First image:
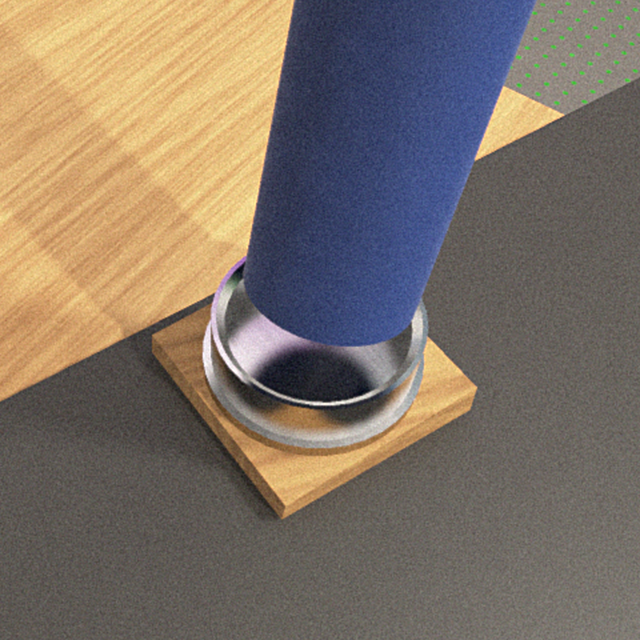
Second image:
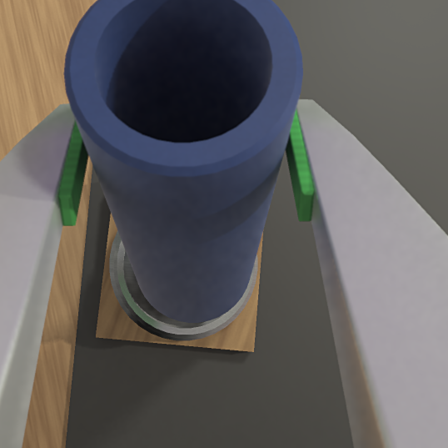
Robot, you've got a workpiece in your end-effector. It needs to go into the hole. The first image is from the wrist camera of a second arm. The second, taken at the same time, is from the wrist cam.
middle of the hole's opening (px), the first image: (319, 317)
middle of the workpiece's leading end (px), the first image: (330, 286)
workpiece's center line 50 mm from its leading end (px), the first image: (393, 62)
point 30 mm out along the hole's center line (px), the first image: (334, 226)
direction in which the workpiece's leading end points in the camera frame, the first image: [-0.11, 0.64, 0.76]
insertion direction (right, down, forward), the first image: [0.01, 0.47, 0.88]
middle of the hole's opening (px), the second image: (186, 263)
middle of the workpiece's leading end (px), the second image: (193, 263)
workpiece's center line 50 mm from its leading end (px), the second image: (191, 218)
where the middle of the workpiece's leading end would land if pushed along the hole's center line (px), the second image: (190, 263)
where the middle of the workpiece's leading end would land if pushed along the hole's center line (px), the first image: (323, 322)

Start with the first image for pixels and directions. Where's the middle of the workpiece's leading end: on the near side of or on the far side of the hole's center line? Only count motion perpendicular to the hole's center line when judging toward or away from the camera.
near side

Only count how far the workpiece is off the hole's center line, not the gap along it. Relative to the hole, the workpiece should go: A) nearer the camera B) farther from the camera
B

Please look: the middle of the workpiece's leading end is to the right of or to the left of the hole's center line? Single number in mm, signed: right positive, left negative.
1

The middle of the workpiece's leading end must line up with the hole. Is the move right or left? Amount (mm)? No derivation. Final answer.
left, 1 mm

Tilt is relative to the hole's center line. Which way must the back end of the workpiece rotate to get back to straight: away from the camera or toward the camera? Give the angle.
Toward the camera, 13°

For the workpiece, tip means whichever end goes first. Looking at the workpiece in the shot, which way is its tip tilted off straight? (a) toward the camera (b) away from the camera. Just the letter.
a

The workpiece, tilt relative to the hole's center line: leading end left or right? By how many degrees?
left, 5°
